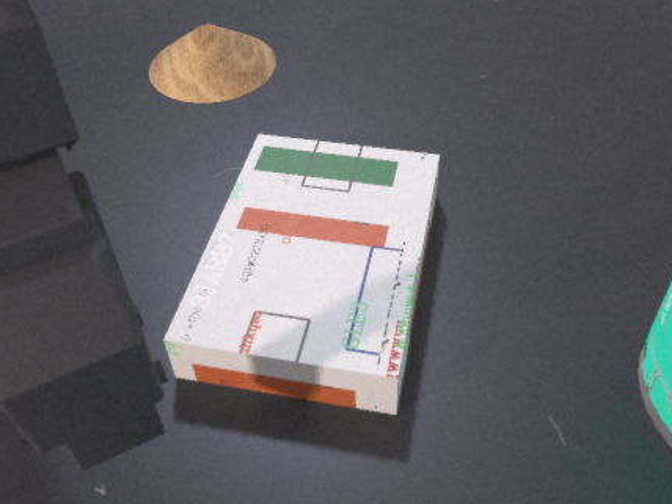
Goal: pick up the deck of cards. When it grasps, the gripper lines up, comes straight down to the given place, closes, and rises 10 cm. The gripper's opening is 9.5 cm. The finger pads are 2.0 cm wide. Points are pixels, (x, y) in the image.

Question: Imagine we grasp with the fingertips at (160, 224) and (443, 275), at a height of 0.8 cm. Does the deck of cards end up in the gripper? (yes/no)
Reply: yes
